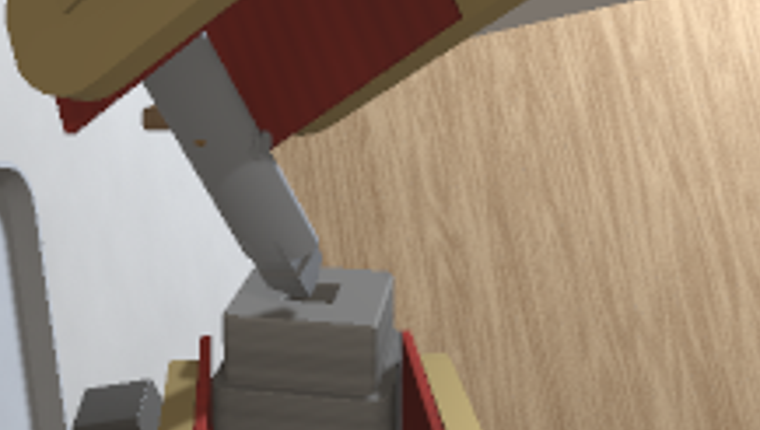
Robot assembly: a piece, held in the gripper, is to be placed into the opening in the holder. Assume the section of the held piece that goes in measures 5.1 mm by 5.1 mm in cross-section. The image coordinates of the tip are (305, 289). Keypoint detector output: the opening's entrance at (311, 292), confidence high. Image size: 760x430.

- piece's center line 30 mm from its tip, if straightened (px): (302, 36)

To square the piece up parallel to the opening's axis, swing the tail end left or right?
right

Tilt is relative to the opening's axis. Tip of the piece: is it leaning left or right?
Right.
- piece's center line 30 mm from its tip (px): (191, 90)

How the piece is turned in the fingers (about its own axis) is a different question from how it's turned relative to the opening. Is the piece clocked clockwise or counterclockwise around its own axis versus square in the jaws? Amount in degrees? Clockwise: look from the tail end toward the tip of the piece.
Unclear from this view: probably between 16° clockwise and 22° counterclockwise. A closer look or another angle would help.
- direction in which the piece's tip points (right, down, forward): [0.42, 0.78, 0.46]
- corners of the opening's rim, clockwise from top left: (292, 281), (339, 284), (331, 303), (282, 299)

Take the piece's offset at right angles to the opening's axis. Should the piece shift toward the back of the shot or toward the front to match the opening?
Toward the back

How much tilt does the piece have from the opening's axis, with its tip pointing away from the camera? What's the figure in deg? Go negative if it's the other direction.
20

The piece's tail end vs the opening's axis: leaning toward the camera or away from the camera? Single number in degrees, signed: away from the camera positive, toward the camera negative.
-20
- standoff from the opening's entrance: 1.5 mm

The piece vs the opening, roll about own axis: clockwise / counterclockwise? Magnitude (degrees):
Can't tell exactly from this view: somewhere between 52° clockwise and 14° clockwise. A closer look or another angle would help.
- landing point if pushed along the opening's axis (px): (306, 302)
